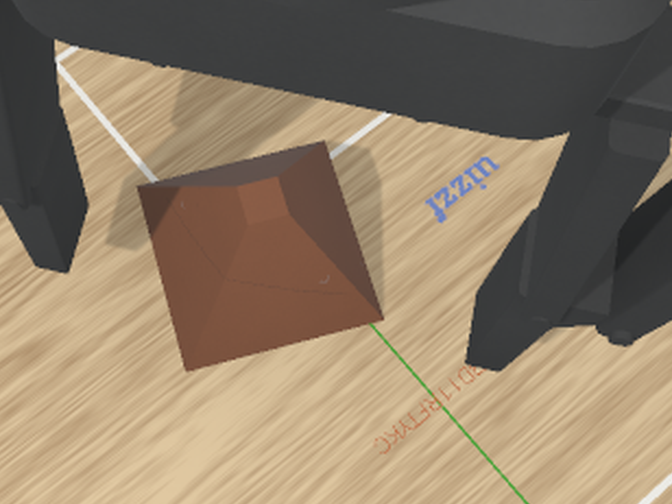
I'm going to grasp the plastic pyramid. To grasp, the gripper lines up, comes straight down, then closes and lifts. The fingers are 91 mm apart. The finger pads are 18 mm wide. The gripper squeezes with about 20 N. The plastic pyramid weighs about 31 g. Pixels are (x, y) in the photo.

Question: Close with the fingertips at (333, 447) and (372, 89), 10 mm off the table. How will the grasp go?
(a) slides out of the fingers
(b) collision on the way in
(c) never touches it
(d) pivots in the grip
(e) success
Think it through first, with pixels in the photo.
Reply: Way in: clear.
The fingers overlap it by 12 mm from their tips.
They meet a corner or a slope.
That's too steep for friction to hold.
Answer: a
